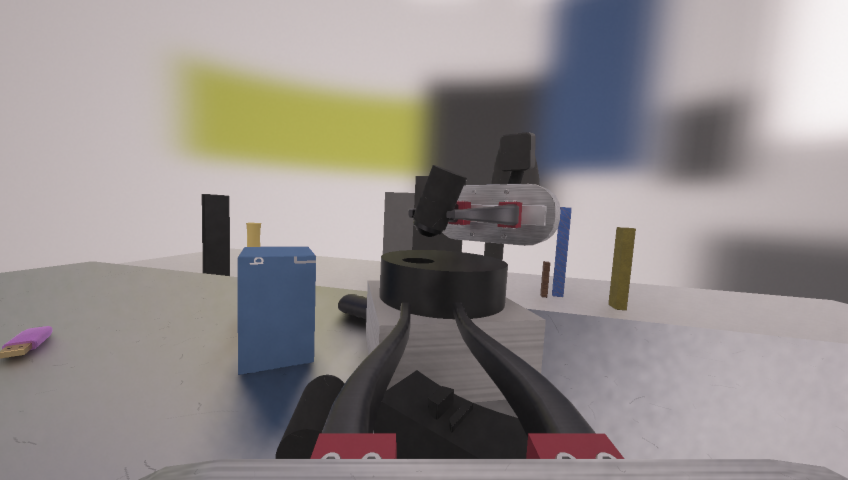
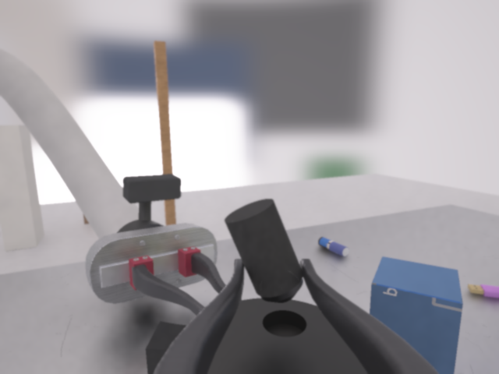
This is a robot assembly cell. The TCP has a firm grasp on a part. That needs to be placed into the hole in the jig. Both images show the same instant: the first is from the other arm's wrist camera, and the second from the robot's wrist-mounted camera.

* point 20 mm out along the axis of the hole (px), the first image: (419, 233)

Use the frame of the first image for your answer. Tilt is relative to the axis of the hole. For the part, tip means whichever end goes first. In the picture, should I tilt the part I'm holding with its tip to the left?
No

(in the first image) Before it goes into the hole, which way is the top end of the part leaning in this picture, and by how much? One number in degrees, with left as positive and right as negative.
-18°

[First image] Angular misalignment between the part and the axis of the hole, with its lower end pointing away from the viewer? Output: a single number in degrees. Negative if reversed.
12
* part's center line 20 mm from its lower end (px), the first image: (434, 208)
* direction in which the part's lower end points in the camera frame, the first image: [-0.34, 0.89, 0.29]
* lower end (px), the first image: (424, 233)
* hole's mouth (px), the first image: (418, 260)
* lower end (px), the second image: (285, 296)
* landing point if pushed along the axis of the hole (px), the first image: (423, 259)
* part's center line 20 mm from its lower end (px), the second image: (270, 261)
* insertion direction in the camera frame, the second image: [0.01, 0.98, 0.19]
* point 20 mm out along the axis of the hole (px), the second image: (284, 288)
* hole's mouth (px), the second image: (284, 322)
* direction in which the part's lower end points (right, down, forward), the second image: [0.38, 0.91, 0.18]

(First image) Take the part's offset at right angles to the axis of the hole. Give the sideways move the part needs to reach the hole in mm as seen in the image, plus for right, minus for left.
-3.9 mm

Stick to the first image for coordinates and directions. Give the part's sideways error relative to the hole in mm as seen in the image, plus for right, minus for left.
+3.9 mm
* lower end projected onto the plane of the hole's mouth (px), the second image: (284, 330)

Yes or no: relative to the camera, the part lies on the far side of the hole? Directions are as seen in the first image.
Yes

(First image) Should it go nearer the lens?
Yes
